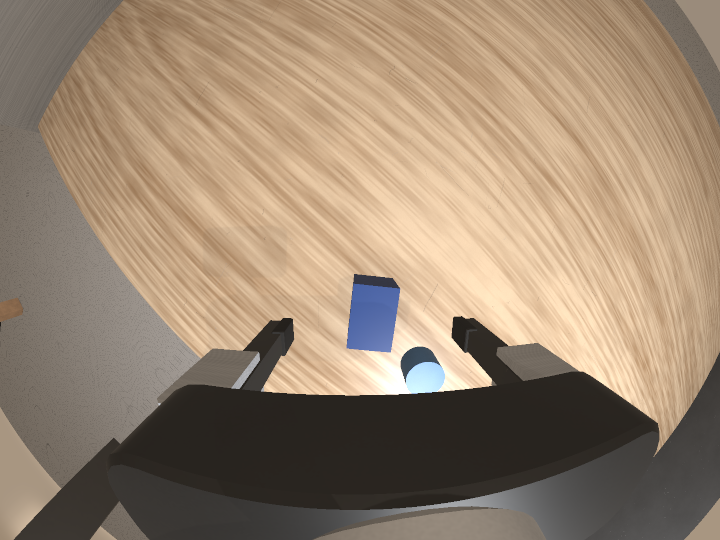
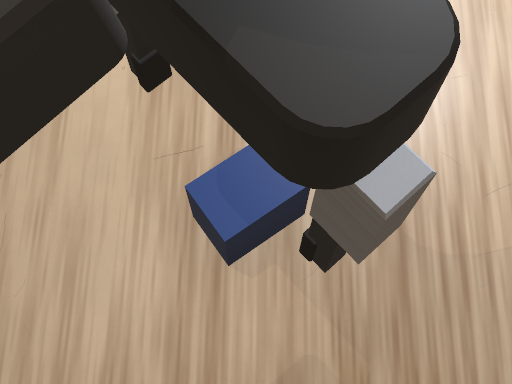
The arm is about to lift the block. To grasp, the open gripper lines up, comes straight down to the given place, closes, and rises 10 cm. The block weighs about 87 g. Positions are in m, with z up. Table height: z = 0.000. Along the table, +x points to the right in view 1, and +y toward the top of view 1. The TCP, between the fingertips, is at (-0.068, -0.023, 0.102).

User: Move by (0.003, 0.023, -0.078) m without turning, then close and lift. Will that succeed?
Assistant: No.

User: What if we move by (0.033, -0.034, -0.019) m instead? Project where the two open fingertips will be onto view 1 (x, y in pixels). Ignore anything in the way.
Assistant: (348, 366) and (480, 359)

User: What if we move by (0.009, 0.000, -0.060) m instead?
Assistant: (320, 304) and (440, 302)
